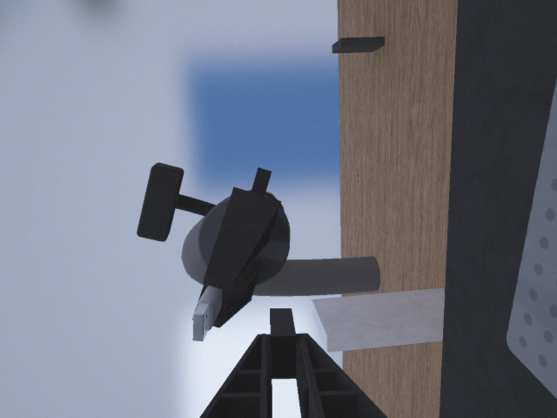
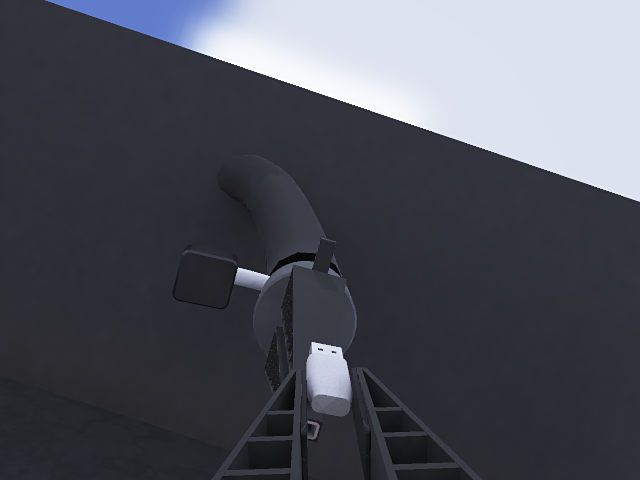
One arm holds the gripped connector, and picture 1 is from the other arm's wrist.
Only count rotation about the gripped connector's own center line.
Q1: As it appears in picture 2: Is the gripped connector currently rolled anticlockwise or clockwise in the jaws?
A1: clockwise

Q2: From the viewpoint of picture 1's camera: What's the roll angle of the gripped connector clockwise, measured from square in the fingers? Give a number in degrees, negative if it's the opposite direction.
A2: -13.4

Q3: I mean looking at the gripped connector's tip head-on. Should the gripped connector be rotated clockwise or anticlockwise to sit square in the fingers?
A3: clockwise

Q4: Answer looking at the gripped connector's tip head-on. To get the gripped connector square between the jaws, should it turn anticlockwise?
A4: no

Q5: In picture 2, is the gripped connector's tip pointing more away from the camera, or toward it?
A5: away
